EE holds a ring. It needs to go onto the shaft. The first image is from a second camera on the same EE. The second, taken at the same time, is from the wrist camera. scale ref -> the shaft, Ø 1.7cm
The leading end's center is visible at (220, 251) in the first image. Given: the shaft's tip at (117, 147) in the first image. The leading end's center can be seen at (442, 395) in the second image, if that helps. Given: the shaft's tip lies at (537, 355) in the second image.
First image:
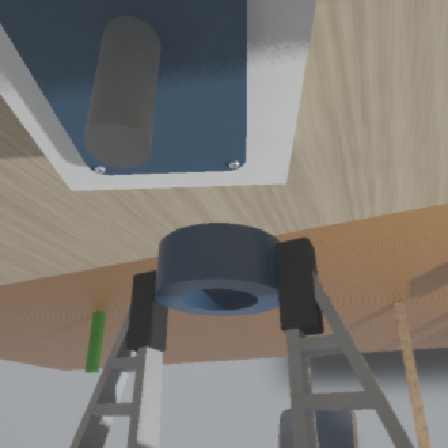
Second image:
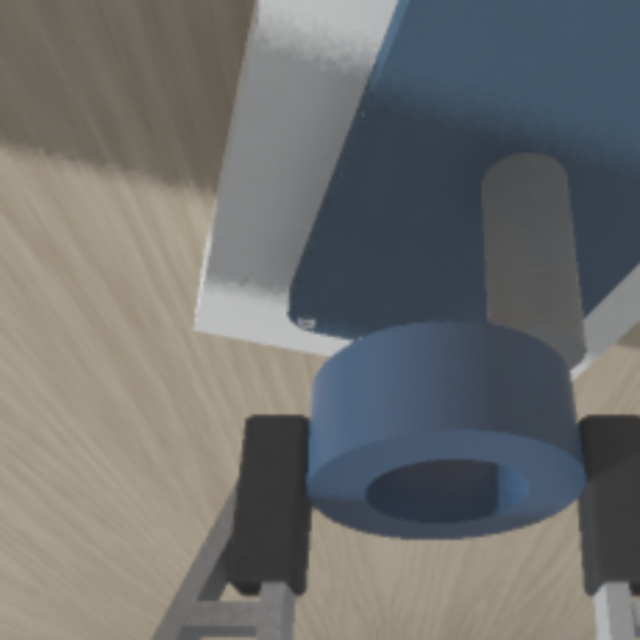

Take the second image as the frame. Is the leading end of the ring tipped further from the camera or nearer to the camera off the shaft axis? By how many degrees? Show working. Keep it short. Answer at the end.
Leading end at (442, 395)
10 mm back along its center line: (445, 463)
If it were straight, that would be at (443, 464)
The difference has a component of 0.7 px nearer to the camera
At about 3.2 px/mm, that's 0.7 / 3.2 = 0.2 mm
Its back end leans asin(0.2 / 10) = 1° that way, so its leading end points further from the camera
=> 1° further
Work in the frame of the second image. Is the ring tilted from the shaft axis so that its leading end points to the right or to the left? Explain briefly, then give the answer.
Leading end at (442, 395)
10 mm back along its center line: (445, 463)
If it were straight, that would be at (443, 464)
The difference has a component of 2.3 px to the right
At about 7.84 px/mm, that's 2.3 / 7.84 = 0.3 mm
Its back end leans asin(0.3 / 10) = 2° that way, so its leading end points to the left
=> Left
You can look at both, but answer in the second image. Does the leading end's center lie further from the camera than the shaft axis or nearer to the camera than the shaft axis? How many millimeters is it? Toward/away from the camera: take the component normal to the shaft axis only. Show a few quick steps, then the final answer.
The second image: leading end at (442, 395), shaft at (537, 355)
The first image: leading end at (220, 251), shaft at (117, 147)
Let g be the gap along the axis, d the offset away from the second image's camera, and s the offset to the right in the second image
s ≈ -14.8 mm
In the second image it looks 4.0 mm out along the axis: 0.86 g + 0.52 d + 0.03 s = 4.0
In the first image it looks 21.2 mm out along the axis: 0.77 g - 0.4 d + 0.49 s = 21.2
Solving: g = 22.3 mm, d = -28.3 mm
=> 28.3 mm nearer
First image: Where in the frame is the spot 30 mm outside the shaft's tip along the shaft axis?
(103, 250)
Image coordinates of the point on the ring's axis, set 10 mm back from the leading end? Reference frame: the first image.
(220, 285)
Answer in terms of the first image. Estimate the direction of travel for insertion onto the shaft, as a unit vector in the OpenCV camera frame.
[0.01, -0.92, 0.38]
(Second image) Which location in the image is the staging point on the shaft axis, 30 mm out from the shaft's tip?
(550, 516)
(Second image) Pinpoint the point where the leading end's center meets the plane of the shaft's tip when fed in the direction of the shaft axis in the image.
(439, 260)
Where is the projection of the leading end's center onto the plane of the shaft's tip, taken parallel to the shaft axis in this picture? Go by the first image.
(221, 184)
